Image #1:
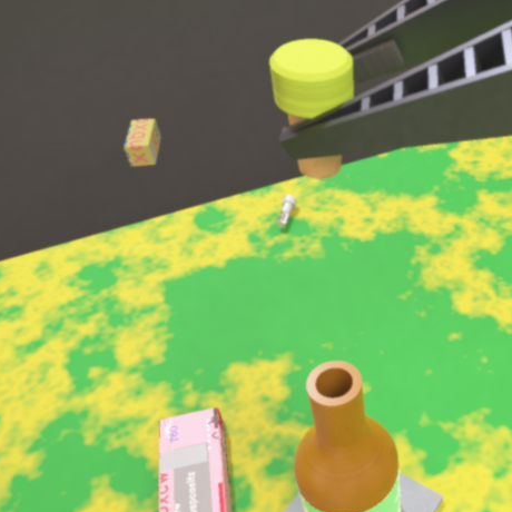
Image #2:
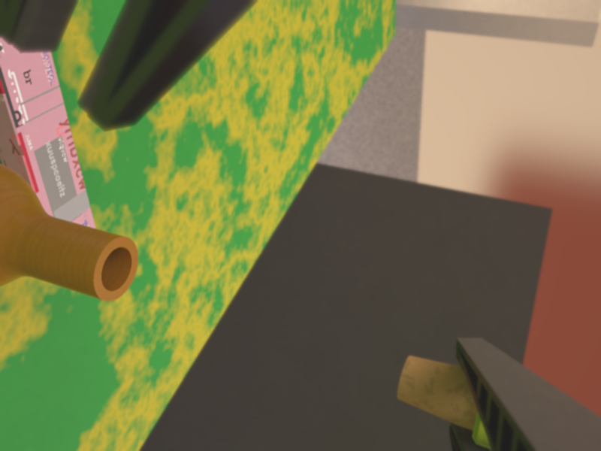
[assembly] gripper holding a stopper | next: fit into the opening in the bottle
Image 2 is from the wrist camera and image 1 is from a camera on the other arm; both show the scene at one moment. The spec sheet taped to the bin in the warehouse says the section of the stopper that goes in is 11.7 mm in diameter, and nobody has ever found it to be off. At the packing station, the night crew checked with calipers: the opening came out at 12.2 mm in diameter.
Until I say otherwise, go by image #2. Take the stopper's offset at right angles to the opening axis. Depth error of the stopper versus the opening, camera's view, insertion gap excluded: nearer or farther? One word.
nearer
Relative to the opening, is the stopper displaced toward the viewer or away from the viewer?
Toward the viewer
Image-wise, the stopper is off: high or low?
Low
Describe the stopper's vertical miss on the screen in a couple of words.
Too far down
